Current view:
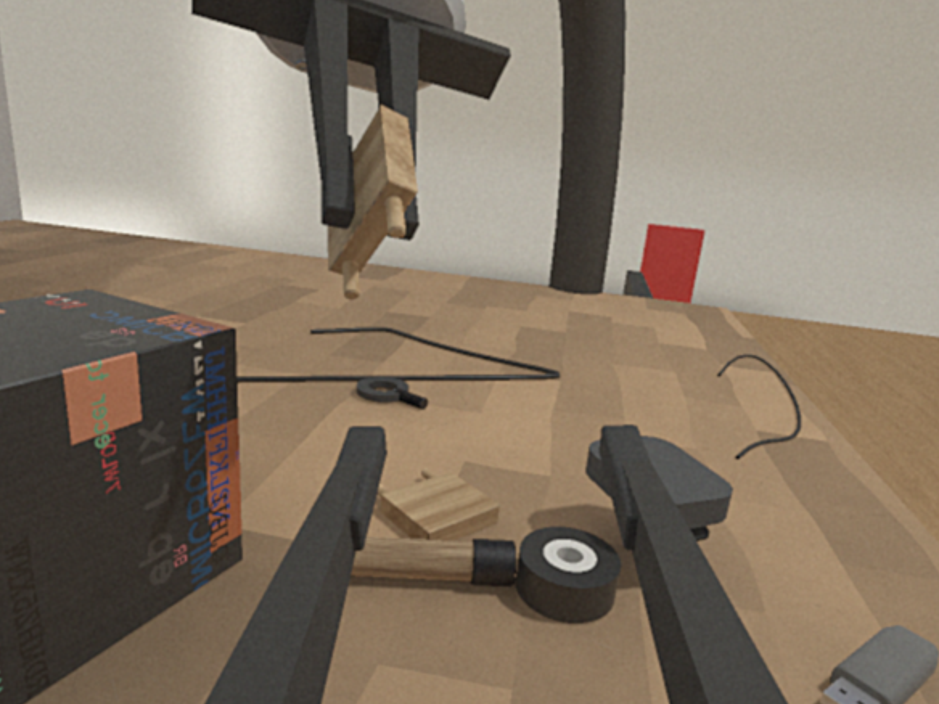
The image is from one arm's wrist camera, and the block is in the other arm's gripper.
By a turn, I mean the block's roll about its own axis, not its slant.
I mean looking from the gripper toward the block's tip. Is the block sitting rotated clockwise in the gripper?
No

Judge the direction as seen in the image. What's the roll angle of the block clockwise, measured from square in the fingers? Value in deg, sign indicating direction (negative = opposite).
13
